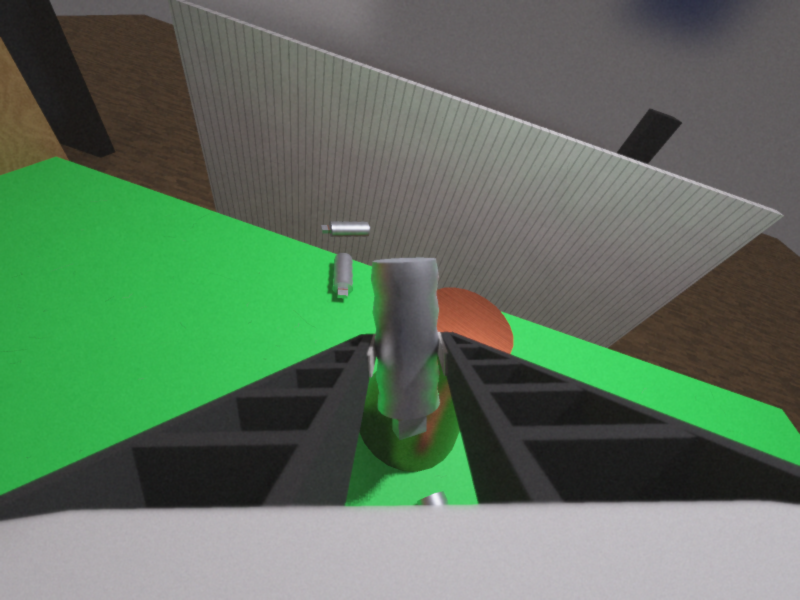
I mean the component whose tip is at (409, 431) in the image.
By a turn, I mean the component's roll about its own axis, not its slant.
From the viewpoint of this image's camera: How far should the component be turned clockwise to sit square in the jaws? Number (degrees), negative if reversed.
25.5

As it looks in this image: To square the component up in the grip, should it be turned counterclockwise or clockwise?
clockwise

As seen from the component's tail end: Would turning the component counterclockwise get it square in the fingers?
no

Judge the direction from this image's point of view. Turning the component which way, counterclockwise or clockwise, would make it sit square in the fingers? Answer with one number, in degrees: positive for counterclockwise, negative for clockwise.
-25.5
